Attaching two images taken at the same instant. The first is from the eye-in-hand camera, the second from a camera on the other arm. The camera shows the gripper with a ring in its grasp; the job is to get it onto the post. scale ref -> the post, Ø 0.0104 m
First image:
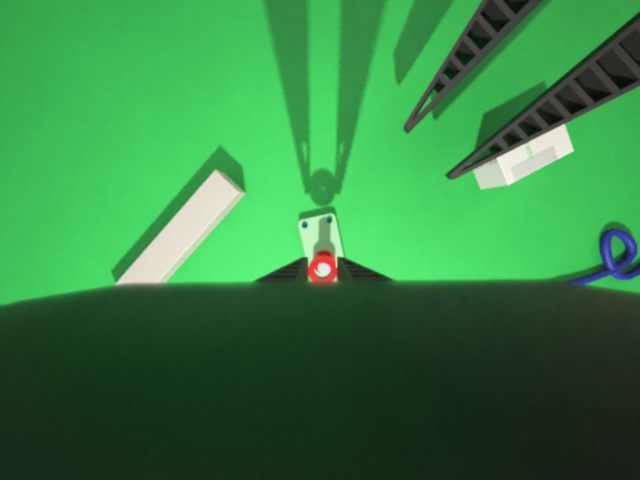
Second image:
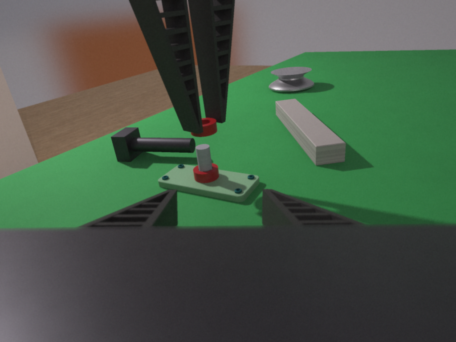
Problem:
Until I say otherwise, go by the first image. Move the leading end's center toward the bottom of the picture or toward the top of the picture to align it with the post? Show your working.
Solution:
Leading end at (322, 268), post at (324, 267)
Gap along the axis ≈ 11.0 mm
Pushed straight on, it lands at (322, 265)
Its miss has a component of 2.8 px toward the top of the picture
Scale that way ≈ 1.31 px/mm
Offset = 2.8 / 1.31 = 2.1 mm
Final answer: Down
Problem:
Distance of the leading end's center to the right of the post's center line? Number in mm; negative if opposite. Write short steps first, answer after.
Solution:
Leading end at (322, 268), post at (324, 267)
Gap along the axis ≈ 11.0 mm
Pushed straight on, it lands at (322, 265)
Its miss has a component of 2.5 px to the left
Scale that way ≈ 1.34 px/mm
Offset = 2.5 / 1.34 = 1.9 mm
Final answer: -1.9
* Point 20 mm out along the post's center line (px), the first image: (325, 275)
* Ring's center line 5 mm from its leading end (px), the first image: (322, 270)
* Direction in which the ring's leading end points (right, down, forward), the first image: [-0.02, -0.14, 0.99]
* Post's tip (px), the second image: (202, 146)
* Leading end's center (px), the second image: (204, 132)
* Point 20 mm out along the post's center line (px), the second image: (198, 120)
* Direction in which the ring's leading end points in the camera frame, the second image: [0.11, 0.89, 0.45]
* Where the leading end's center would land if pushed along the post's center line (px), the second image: (206, 146)
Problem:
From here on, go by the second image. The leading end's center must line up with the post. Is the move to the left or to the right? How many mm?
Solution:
2.8 mm left
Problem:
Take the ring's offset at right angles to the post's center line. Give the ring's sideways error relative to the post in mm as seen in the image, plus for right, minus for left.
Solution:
+2.8 mm
